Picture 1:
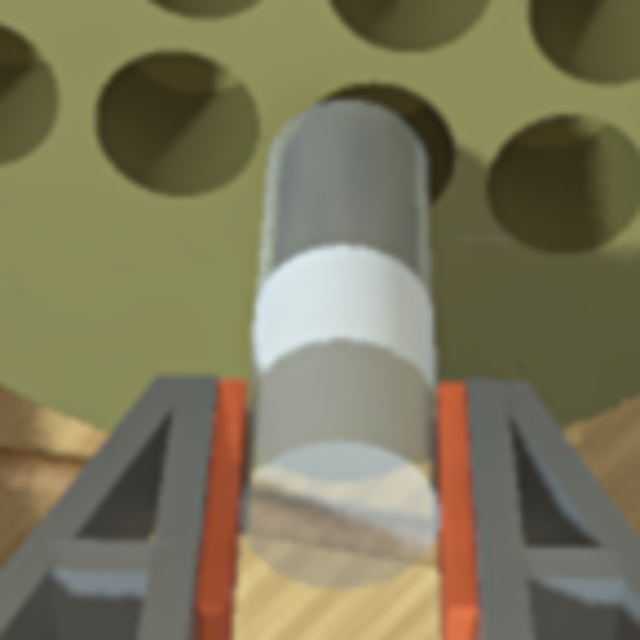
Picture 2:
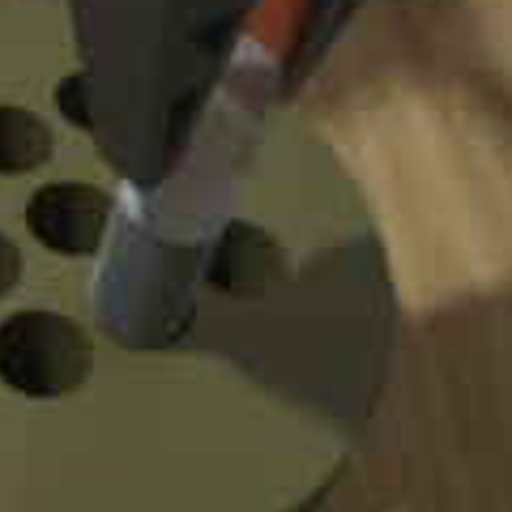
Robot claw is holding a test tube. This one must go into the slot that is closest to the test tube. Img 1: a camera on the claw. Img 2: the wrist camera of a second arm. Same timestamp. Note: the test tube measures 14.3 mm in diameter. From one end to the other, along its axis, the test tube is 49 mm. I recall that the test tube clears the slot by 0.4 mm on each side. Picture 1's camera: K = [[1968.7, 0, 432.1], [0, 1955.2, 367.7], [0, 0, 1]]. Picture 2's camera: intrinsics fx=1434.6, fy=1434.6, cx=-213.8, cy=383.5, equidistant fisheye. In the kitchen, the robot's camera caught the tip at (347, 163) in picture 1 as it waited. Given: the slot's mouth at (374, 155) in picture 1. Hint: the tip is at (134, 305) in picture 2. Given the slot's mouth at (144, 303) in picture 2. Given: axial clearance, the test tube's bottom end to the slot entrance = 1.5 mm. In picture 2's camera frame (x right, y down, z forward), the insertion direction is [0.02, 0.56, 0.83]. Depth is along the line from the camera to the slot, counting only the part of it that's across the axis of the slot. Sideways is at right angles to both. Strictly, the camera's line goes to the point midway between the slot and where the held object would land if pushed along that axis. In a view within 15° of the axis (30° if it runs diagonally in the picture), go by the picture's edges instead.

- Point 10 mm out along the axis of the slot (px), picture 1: (374, 209)
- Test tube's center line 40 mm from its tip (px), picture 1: (341, 441)
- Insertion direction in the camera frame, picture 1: [-0.02, -0.56, 0.83]
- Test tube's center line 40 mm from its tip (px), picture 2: (206, 118)
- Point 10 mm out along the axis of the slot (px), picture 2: (158, 260)
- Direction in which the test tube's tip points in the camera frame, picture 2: [-0.02, 0.52, 0.86]
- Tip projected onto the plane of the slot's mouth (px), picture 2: (133, 312)
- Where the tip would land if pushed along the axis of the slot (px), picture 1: (347, 155)
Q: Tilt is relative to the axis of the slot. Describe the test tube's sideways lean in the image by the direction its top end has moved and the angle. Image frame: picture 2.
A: Right, 3°
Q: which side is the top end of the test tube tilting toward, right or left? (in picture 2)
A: right
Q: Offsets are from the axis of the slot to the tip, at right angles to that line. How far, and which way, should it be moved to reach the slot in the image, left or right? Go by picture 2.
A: 1.3 mm right
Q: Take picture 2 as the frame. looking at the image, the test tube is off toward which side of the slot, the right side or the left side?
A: the left side
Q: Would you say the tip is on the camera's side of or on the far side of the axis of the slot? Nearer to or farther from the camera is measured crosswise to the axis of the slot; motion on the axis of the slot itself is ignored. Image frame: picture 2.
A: Camera's side
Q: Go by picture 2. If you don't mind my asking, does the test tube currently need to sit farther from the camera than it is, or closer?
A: farther
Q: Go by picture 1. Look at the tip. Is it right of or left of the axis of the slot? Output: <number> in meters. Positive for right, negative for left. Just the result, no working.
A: -0.0025
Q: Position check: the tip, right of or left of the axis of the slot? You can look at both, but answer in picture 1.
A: Left
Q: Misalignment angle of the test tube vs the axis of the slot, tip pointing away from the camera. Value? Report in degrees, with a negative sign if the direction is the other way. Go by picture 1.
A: -3
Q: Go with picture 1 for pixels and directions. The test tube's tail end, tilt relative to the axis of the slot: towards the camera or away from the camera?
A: Away
